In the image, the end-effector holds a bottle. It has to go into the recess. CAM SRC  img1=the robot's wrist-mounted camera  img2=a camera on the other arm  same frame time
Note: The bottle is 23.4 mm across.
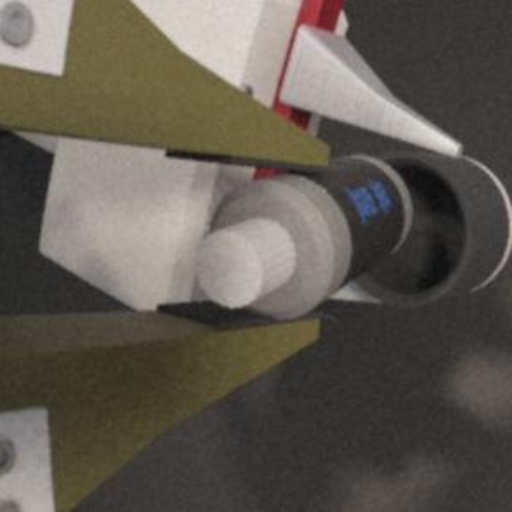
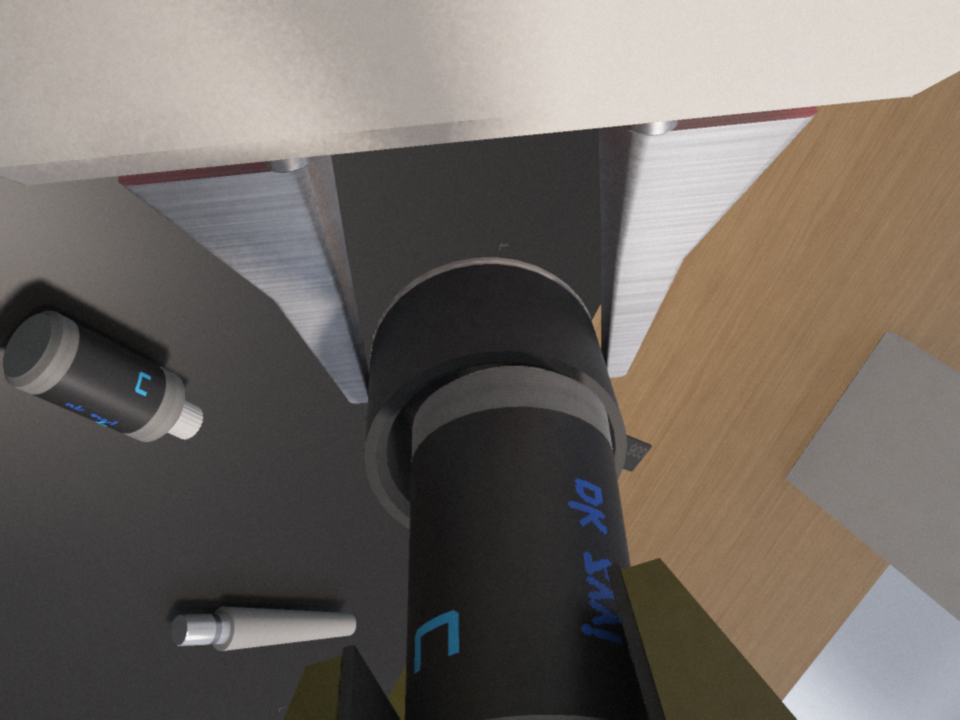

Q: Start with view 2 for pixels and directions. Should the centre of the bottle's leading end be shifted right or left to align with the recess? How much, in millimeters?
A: 2.3 mm left

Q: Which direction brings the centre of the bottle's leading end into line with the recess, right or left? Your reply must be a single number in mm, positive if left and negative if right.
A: 2.3

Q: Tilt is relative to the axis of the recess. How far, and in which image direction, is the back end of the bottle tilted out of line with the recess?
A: 4° to the left

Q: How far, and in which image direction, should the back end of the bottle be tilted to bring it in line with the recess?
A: 4° to the right

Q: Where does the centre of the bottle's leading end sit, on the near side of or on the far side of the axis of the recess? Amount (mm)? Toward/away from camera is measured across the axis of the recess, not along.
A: 8.9 mm to the near side

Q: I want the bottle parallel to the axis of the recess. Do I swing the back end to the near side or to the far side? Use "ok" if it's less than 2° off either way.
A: Near side

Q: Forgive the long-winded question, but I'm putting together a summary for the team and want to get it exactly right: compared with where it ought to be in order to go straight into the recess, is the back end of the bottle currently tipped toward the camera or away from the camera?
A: Away
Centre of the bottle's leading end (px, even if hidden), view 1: [363, 208]
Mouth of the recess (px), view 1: [401, 229]
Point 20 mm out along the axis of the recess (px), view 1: [351, 234]
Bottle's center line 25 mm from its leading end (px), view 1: [319, 227]
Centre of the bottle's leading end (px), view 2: [509, 417]
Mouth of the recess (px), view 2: [496, 458]
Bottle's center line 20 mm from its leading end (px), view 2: [518, 567]
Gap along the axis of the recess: 2.8 mm
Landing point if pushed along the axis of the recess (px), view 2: [507, 403]
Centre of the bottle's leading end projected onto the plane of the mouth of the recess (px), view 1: [369, 207]

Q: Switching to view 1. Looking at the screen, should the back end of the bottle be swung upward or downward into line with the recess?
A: upward

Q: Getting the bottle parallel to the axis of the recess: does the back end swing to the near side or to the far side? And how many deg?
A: 12° to the far side

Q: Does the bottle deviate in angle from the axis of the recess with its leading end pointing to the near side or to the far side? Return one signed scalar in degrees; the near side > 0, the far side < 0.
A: -12
